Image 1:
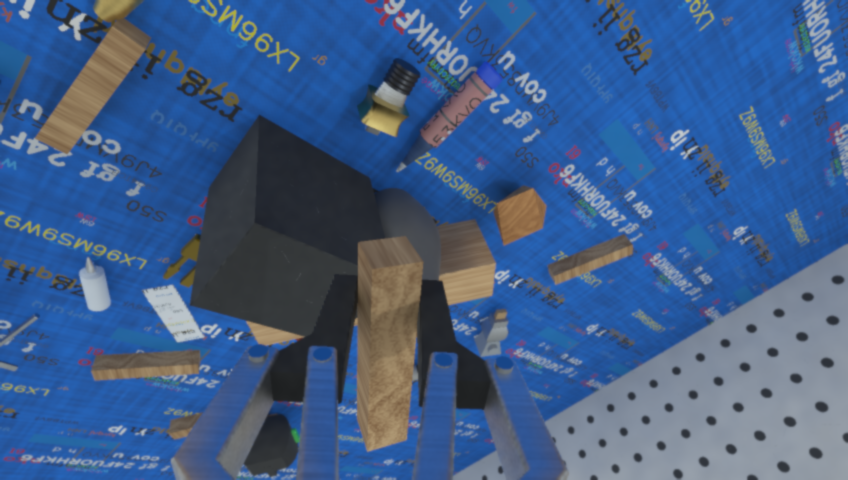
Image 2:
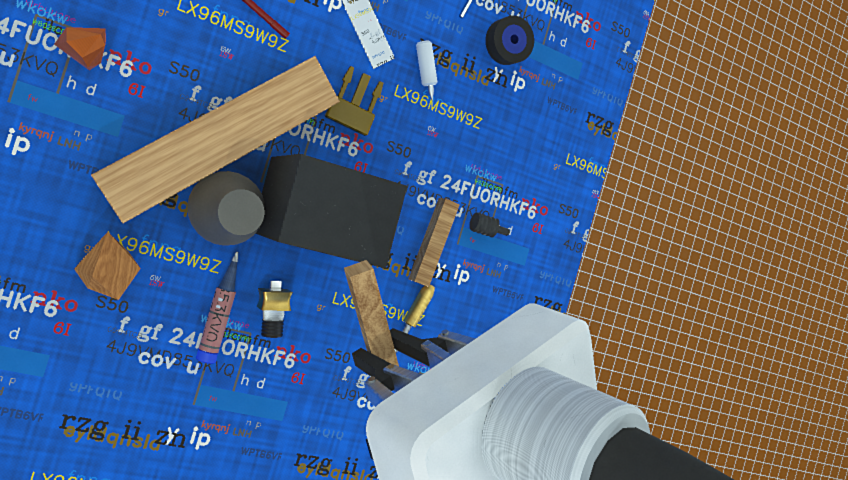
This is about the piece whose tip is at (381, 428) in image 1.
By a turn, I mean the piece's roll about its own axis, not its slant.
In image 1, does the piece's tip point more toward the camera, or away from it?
Away
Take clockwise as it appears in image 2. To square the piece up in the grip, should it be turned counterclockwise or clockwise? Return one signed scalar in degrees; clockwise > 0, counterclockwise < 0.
-20
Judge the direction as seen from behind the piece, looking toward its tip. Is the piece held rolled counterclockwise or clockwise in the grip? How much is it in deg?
Counterclockwise, 20 degrees
